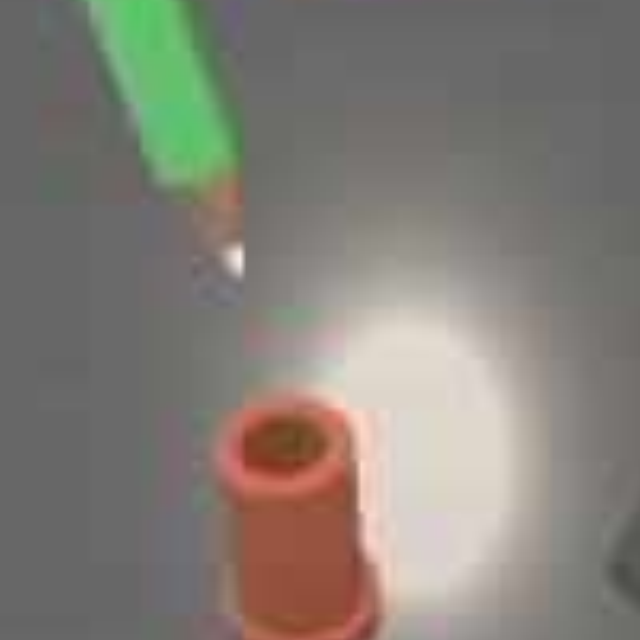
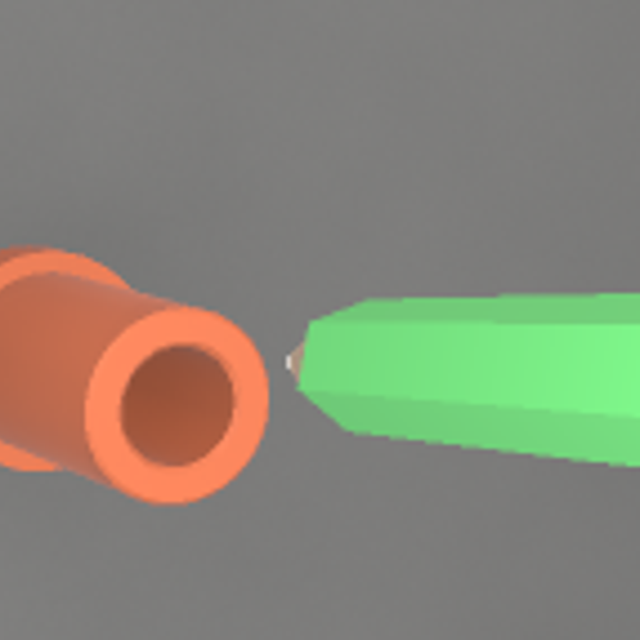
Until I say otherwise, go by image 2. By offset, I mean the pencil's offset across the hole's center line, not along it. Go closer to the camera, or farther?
Farther.
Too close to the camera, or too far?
Too close.
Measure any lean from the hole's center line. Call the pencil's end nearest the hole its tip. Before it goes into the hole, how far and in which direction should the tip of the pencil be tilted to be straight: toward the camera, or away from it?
13° toward the camera
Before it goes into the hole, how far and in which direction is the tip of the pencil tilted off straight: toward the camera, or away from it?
13° away from the camera
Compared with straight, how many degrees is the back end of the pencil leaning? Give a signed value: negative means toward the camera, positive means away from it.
-13°
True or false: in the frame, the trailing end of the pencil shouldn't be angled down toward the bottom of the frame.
False
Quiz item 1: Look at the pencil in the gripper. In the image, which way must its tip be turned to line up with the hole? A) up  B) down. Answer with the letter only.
A
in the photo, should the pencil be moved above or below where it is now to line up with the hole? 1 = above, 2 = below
2
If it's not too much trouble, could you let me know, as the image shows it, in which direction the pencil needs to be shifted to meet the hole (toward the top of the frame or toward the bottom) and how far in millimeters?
Toward the bottom of the frame, 6.5 mm
